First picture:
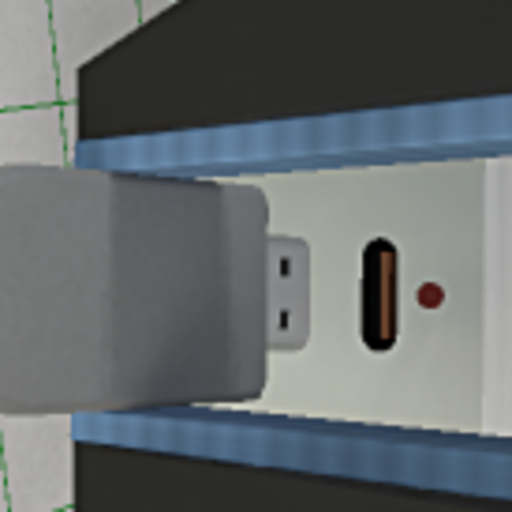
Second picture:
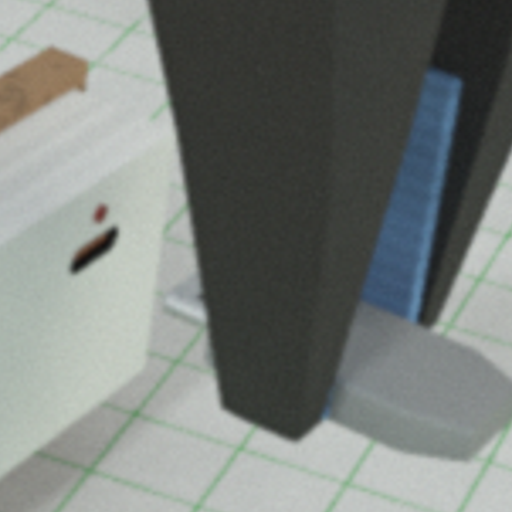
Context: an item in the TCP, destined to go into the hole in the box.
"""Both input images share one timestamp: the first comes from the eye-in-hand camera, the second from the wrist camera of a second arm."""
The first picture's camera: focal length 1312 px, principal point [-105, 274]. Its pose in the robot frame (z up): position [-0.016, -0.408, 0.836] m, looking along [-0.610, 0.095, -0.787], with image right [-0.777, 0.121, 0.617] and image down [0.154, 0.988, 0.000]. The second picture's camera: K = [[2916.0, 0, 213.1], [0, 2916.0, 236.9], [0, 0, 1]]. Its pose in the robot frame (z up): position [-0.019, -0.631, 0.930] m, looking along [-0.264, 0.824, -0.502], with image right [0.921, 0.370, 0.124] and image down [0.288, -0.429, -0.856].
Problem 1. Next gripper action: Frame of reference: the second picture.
It's lined up and straight, so slide it straight in.

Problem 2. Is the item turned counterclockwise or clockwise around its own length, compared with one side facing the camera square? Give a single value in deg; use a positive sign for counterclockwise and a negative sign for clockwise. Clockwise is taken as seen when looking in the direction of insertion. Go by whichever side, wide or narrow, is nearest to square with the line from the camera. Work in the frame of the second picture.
+35
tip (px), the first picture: [297, 293]
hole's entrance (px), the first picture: [379, 295]
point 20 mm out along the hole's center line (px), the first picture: [216, 293]
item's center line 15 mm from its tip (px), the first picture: [161, 291]
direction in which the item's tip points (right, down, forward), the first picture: [0.79, 0.02, 0.62]
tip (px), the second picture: [182, 288]
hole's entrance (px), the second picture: [94, 250]
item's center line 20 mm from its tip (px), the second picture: [355, 363]
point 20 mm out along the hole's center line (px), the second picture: [262, 322]
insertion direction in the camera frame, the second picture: [-0.84, -0.36, 0.40]
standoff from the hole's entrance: 11 mm
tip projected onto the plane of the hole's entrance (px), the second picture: [94, 250]
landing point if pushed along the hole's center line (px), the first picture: [379, 295]

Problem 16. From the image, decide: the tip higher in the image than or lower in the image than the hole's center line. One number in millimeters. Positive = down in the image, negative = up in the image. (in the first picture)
0

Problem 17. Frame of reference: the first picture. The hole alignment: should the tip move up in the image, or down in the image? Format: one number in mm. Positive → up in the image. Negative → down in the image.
0

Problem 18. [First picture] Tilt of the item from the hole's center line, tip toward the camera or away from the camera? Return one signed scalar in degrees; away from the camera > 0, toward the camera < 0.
0
